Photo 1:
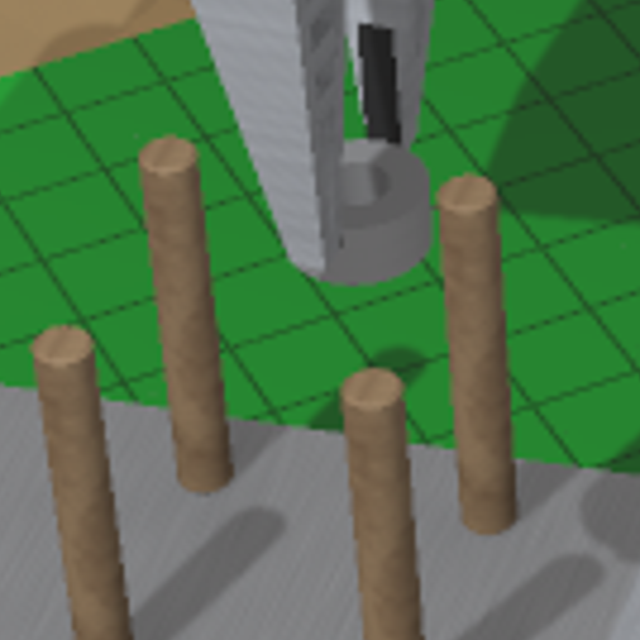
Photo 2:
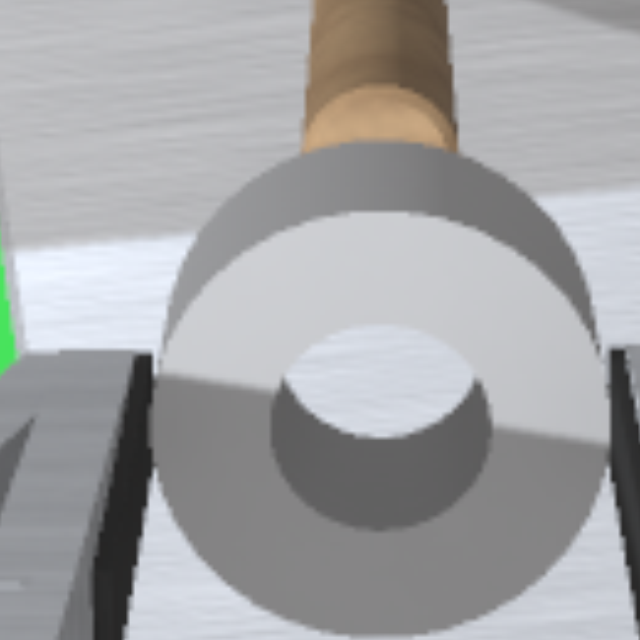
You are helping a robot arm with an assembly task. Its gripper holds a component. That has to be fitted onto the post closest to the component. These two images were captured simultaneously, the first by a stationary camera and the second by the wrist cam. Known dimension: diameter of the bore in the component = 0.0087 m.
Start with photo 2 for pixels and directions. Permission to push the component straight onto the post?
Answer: Yes. It's lined up and straight, so push it straight on.
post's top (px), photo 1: (371, 385)
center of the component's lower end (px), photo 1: (359, 241)
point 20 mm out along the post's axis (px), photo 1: (360, 255)
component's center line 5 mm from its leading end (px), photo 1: (356, 207)
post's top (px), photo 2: (380, 164)
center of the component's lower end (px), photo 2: (380, 341)
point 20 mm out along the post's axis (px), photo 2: (380, 321)
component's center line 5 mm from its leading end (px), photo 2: (380, 391)
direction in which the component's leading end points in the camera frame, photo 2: [0.00, -0.22, 0.98]
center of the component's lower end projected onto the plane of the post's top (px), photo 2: (379, 164)
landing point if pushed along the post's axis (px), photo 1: (371, 385)
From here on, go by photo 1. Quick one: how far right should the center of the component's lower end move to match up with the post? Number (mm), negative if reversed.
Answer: 0.0
